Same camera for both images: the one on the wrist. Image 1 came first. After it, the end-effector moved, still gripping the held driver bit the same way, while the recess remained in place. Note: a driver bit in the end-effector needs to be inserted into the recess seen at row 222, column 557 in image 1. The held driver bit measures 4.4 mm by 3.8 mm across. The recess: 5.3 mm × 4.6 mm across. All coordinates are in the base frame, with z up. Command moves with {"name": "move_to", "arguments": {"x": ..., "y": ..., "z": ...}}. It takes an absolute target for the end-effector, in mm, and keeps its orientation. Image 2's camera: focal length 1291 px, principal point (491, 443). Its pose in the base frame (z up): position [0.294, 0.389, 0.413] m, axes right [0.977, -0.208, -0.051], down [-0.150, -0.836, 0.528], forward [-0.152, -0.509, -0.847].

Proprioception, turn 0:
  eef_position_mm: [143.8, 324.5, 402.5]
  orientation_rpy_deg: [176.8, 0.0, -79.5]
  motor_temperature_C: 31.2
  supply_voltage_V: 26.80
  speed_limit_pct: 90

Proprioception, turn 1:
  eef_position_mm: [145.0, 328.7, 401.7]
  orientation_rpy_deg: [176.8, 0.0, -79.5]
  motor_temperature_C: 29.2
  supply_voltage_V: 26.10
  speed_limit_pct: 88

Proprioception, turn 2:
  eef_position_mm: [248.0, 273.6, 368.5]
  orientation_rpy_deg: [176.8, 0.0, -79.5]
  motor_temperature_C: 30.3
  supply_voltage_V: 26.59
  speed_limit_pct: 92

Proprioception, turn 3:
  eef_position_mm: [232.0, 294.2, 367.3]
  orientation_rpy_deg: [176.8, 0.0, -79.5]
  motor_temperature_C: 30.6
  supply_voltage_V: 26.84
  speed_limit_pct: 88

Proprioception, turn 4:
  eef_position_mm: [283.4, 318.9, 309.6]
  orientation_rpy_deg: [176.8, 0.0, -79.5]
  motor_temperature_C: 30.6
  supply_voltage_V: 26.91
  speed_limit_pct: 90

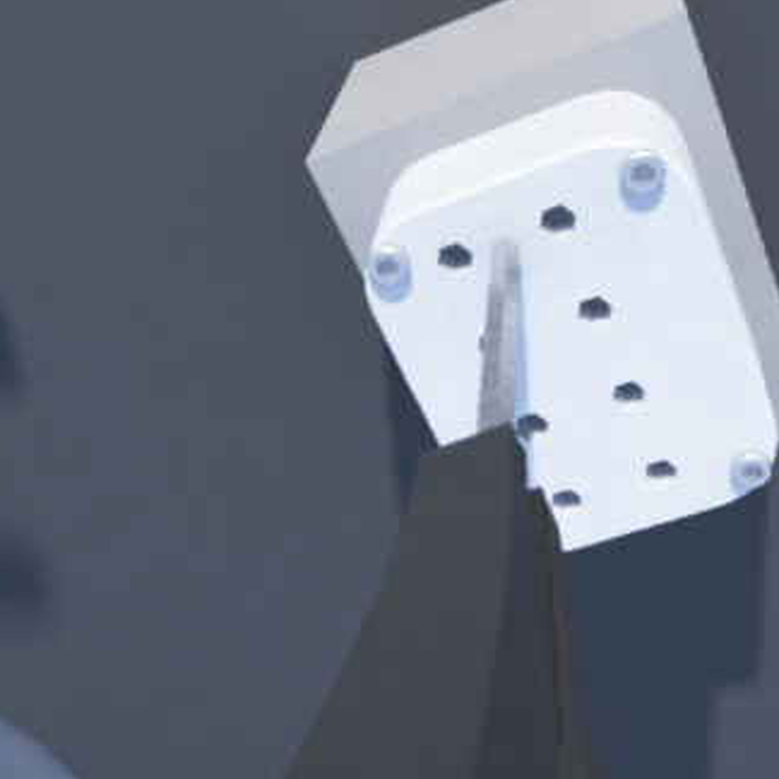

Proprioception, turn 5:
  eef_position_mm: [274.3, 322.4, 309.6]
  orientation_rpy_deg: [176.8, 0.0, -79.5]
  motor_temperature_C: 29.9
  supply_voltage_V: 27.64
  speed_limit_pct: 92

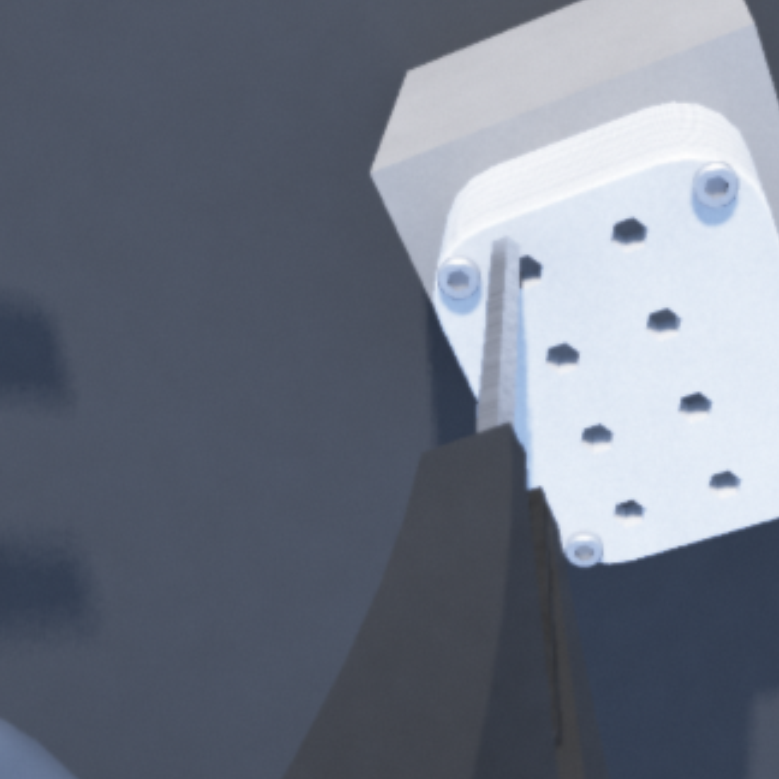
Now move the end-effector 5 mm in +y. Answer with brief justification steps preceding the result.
Now at [274.3, 322.4, 309.6]
Move by [0.0, 5.0, 0.0]
x: 274.3 + 0.0 = 274.3
y: 322.4 + 5.0 = 327.4
z: 309.6 + 0.0 = 309.6
So: {"name": "move_to", "arguments": {"x": 274.3, "y": 327.4, "z": 309.6}}
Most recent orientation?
[176.8, 0.0, -79.5]
